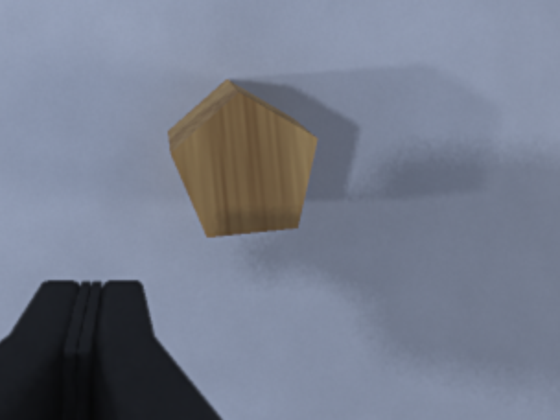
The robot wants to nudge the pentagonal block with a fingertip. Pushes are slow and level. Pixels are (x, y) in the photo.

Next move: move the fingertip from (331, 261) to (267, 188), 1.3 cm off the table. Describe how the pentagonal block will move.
It slides along with almost no turn.
